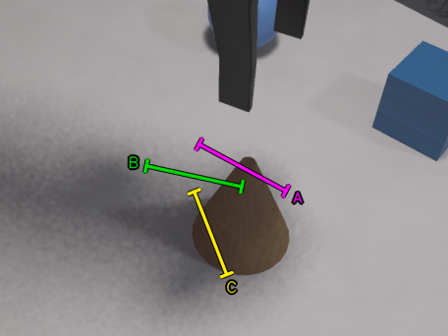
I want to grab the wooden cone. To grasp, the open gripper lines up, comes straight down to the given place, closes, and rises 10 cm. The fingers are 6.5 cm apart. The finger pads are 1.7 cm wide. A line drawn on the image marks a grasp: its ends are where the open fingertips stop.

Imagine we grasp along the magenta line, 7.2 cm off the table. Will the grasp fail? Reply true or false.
false
